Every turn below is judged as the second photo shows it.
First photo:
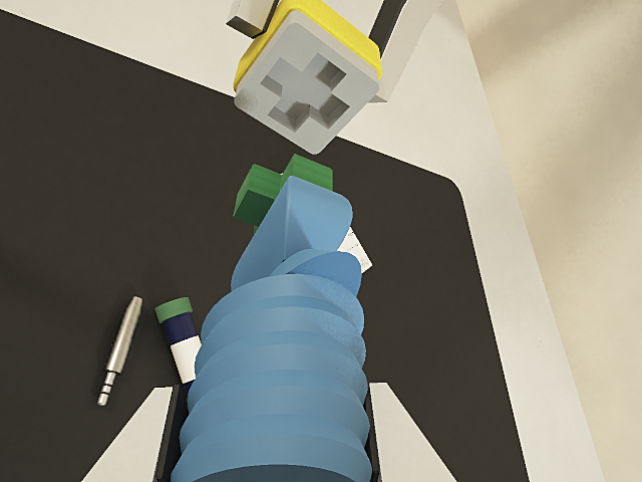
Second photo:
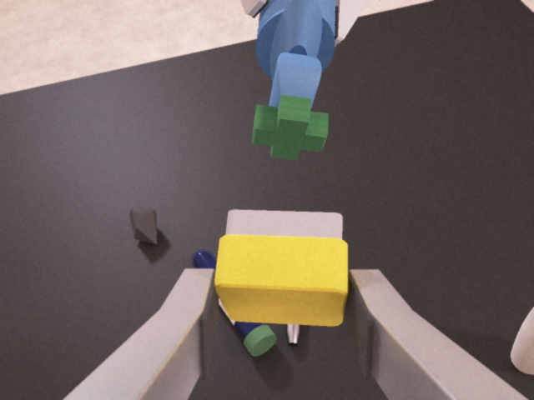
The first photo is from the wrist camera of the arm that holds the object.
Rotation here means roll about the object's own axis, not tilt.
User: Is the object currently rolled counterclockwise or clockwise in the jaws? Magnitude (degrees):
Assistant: counterclockwise, 26°
